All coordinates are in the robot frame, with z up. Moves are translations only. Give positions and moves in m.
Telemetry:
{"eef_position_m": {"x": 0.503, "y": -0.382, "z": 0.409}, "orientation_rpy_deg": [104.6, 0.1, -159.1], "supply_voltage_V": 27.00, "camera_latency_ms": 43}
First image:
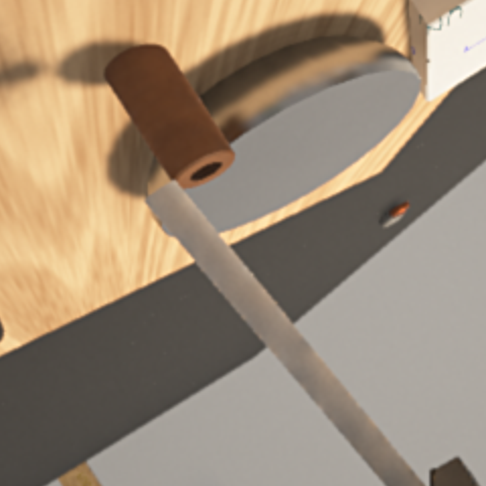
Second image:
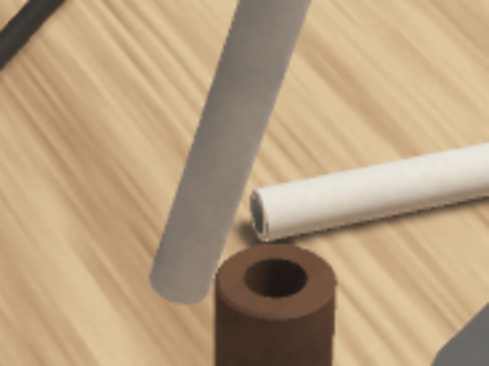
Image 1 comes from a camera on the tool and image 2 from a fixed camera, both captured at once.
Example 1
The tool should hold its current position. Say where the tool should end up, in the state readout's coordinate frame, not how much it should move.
{"x": 0.503, "y": -0.382, "z": 0.409}

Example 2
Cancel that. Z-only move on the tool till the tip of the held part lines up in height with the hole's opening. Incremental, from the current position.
{"x": 0.000, "y": 0.000, "z": -0.001}

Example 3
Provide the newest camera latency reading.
43 ms
